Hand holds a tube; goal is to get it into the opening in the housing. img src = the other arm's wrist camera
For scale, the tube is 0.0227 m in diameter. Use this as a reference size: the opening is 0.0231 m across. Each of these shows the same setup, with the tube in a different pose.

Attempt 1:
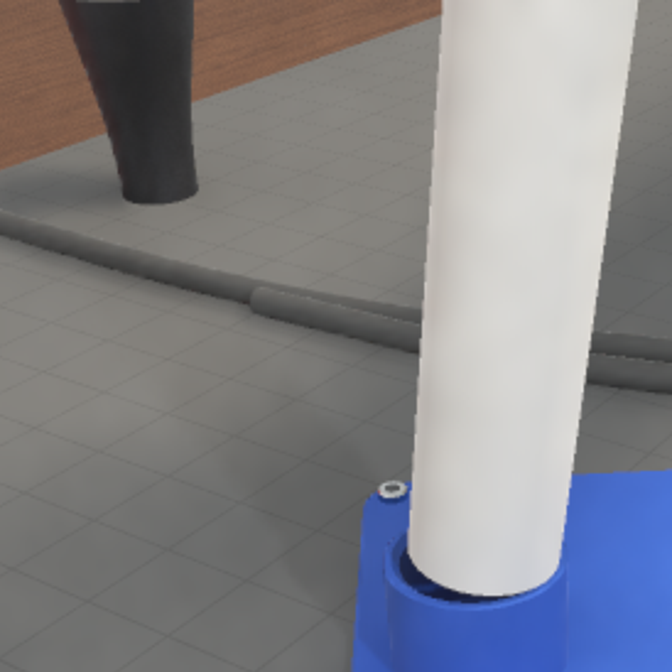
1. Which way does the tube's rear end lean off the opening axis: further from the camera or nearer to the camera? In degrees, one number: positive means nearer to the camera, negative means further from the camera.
2
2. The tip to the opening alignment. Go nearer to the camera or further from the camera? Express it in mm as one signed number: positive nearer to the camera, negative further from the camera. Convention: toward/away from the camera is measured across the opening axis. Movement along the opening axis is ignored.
-1.4
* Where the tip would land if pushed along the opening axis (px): (484, 559)

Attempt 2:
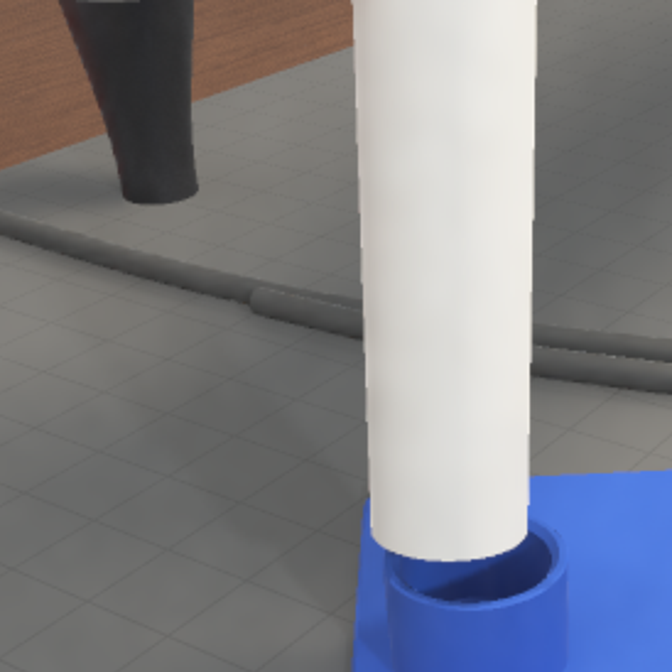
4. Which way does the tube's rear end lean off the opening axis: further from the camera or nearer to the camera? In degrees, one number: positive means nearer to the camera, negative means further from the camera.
-9
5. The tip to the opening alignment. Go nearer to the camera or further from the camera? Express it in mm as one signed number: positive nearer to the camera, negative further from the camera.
-3.9
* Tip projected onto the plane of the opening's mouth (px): (452, 569)

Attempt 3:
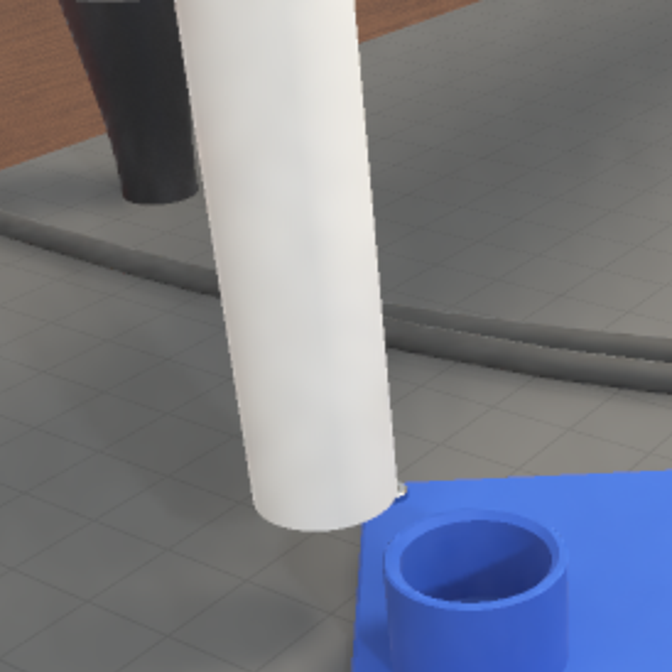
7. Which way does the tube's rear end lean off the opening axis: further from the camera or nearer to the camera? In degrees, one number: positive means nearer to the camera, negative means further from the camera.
0
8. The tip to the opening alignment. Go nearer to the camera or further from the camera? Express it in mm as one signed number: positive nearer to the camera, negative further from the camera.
18.2
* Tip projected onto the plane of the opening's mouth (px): (327, 503)

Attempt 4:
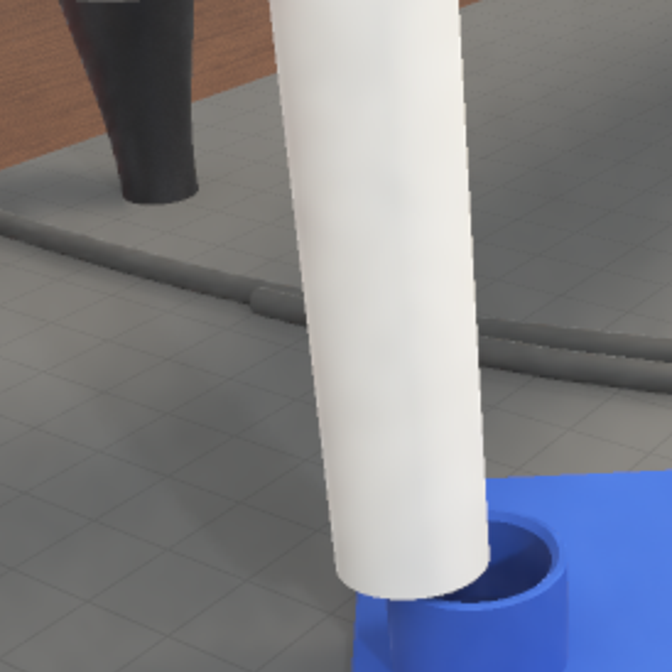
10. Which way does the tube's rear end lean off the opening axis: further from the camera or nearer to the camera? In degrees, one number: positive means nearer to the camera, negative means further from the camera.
-5
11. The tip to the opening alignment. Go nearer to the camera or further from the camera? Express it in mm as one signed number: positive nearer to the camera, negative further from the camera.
-2.2
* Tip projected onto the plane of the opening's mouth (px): (413, 566)

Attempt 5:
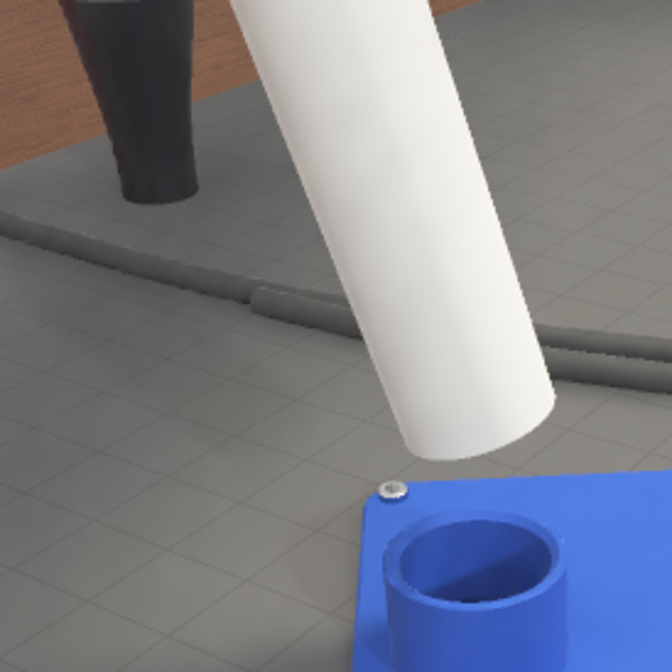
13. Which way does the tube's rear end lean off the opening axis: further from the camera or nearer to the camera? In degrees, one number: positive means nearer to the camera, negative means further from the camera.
-2
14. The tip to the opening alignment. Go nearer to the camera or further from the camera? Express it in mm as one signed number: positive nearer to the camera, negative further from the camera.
3.9
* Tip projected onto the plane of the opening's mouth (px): (485, 539)

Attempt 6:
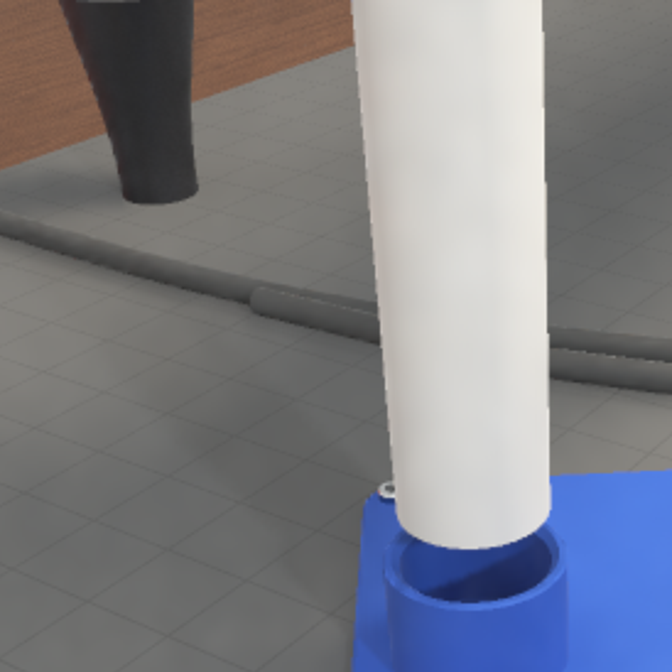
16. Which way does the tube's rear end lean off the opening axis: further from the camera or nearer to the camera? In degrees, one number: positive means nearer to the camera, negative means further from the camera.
0
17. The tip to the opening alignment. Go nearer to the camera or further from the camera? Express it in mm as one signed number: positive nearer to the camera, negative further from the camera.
0.1
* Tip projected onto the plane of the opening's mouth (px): (475, 553)

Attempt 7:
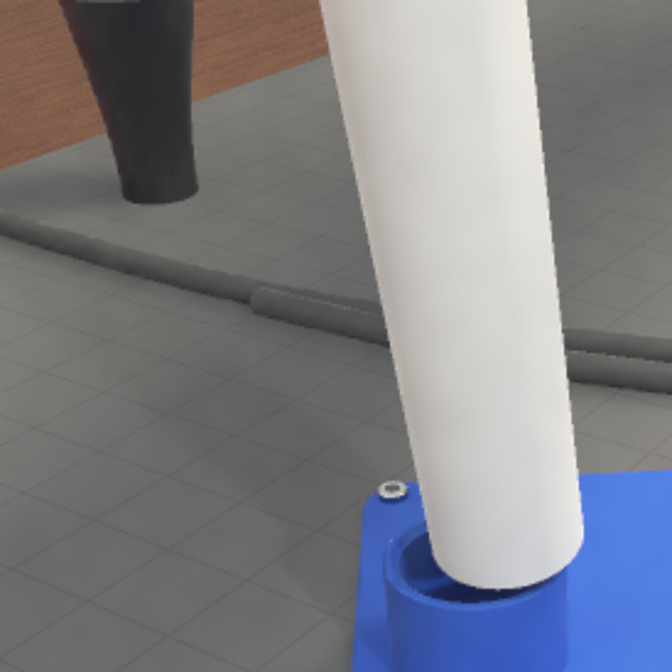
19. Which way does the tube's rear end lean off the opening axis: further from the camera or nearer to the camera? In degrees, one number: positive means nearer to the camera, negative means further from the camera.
8
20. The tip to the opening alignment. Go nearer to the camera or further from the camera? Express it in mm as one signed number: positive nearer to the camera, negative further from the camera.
-1.2
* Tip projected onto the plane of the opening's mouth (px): (508, 557)
